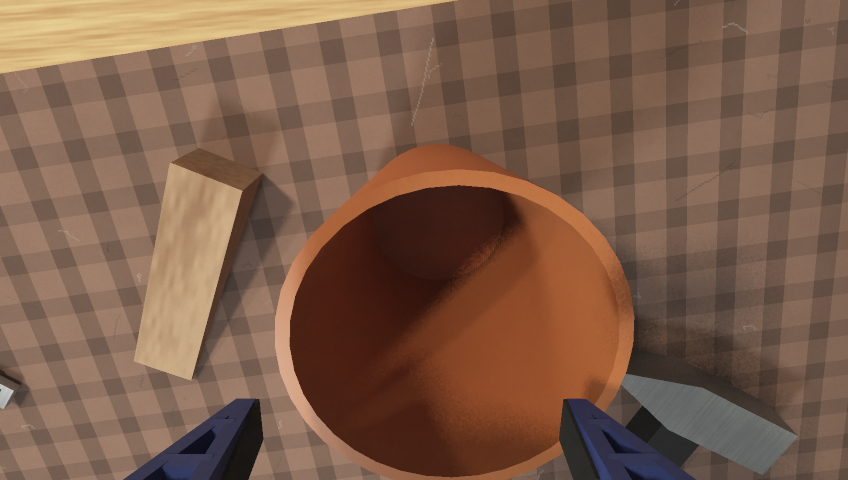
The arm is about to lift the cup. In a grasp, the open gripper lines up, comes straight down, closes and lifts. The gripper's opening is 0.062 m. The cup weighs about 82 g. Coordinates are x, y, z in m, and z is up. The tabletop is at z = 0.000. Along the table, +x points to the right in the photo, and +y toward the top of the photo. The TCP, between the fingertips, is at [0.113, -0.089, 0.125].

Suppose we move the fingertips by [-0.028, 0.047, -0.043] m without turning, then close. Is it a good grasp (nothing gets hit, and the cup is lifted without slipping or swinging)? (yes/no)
no

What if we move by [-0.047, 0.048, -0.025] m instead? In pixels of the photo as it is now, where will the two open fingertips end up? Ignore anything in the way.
[49, 164] and [335, 166]

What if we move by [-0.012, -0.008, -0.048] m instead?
[264, 338] and [477, 338]

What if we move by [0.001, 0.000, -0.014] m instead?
[281, 380] and [550, 381]

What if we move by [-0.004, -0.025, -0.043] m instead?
[295, 397] and [506, 398]
